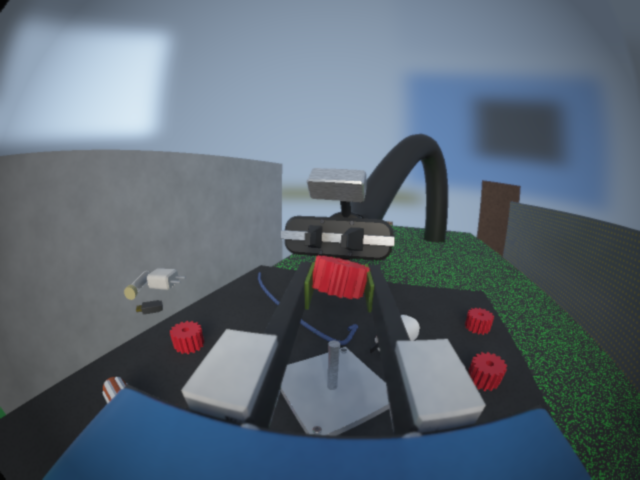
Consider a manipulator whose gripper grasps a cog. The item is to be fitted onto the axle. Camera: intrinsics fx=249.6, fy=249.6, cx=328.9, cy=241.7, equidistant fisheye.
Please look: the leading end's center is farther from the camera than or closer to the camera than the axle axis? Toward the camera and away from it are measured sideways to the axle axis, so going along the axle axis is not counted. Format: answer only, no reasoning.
Farther
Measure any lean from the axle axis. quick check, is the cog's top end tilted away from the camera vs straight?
yes
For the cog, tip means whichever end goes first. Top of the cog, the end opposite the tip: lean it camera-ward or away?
Camera-ward
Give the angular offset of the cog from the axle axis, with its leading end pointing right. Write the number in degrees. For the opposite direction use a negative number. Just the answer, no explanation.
-11
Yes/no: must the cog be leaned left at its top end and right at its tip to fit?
yes
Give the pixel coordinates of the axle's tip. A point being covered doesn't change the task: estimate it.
[334, 343]
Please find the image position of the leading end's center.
[336, 289]
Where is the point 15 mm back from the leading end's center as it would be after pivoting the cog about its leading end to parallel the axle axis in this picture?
[337, 267]
